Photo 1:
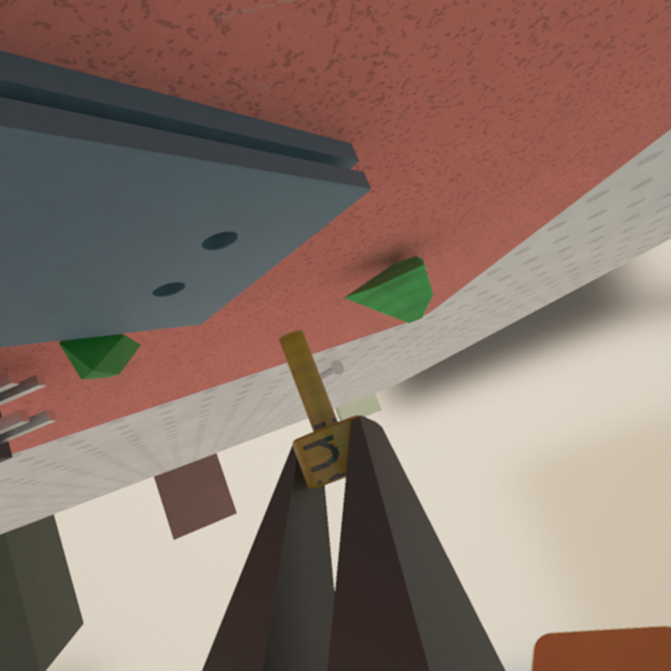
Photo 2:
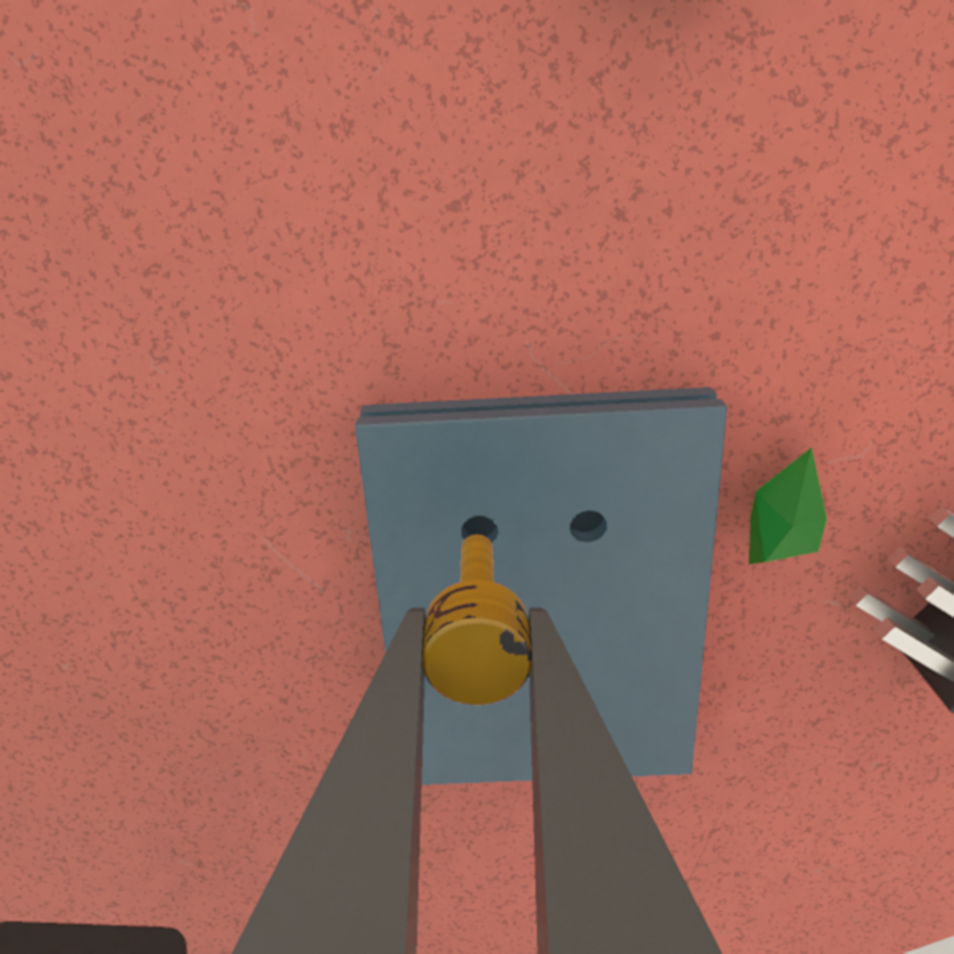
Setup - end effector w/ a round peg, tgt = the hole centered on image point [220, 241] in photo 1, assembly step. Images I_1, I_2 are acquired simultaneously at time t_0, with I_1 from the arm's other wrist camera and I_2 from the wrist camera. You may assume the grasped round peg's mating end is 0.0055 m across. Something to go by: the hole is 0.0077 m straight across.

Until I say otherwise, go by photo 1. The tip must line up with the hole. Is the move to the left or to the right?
Left
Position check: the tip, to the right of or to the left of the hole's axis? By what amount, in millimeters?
6.9 mm right
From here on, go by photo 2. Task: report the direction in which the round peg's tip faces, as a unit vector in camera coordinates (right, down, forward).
[0.00, -0.43, 0.90]
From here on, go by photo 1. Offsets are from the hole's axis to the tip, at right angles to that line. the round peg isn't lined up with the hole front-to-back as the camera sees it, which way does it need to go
forward, toward the camera
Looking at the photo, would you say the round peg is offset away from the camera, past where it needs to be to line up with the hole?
Yes
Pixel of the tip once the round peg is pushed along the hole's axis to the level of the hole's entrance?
(255, 242)
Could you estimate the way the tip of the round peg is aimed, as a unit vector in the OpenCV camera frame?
[-0.36, -0.91, 0.18]
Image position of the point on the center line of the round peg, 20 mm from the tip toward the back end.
(324, 423)
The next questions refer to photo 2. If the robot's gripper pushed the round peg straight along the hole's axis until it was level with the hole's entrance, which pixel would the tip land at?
(477, 491)
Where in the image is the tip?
(477, 548)
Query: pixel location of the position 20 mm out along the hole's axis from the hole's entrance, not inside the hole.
(479, 586)
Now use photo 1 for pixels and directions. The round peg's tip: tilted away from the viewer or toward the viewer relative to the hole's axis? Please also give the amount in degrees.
0°
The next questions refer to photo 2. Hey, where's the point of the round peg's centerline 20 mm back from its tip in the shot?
(477, 617)
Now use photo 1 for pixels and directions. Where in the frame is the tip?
(290, 335)
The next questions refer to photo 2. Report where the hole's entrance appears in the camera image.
(479, 532)
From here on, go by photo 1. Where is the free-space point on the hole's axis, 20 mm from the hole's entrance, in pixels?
(252, 329)
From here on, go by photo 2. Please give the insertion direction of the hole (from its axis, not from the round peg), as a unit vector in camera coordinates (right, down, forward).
[0.00, -0.43, 0.90]
